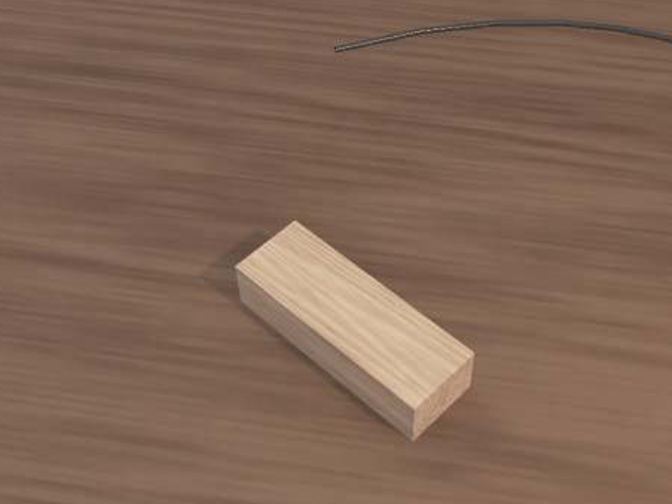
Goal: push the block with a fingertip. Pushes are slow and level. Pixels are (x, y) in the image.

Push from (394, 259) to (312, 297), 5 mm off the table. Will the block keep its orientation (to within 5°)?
No
